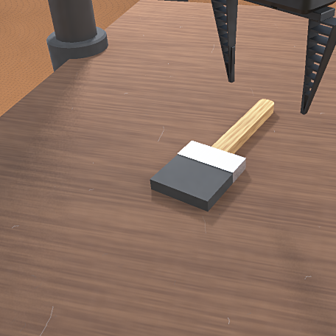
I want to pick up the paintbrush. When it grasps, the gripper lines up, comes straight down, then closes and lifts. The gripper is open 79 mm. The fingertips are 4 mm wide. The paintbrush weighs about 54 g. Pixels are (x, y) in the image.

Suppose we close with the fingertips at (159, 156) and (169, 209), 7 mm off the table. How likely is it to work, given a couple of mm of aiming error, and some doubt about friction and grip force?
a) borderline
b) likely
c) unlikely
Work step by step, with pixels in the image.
Way in: clear.
The fingers overlap it by 5 mm from their tips.
They meet a corner or a slope.
That's too steep for friction to hold.
Answer: c
